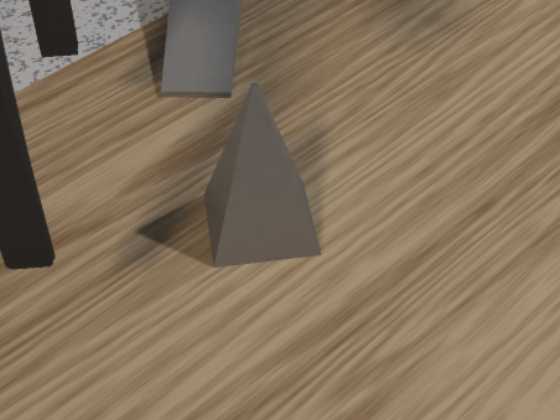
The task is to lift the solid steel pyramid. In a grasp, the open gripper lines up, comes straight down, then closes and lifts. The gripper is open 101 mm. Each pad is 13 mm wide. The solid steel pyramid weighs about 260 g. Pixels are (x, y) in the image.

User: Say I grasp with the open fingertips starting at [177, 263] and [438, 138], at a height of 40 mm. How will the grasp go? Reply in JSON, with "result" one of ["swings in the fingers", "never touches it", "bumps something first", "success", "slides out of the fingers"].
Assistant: {"result": "never touches it"}
